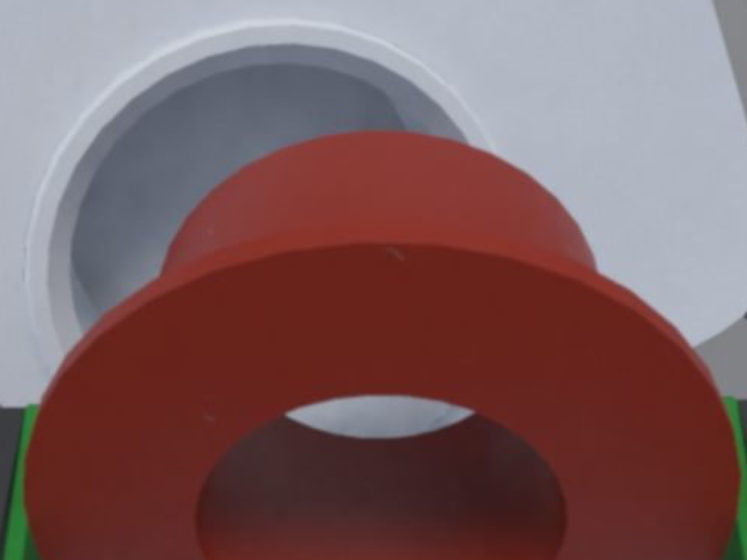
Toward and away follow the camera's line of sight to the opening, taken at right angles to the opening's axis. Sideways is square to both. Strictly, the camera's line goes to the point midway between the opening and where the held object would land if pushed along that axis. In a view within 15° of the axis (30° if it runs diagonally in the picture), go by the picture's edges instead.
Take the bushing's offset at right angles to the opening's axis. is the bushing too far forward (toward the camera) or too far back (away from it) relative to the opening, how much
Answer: too far back, 3 mm

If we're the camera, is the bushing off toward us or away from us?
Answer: away from us

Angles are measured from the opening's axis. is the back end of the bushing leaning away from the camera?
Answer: yes

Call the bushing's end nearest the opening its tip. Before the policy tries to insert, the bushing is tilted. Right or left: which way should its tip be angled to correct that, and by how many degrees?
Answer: Left, 19.9 degrees

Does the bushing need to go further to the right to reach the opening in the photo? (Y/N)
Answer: N
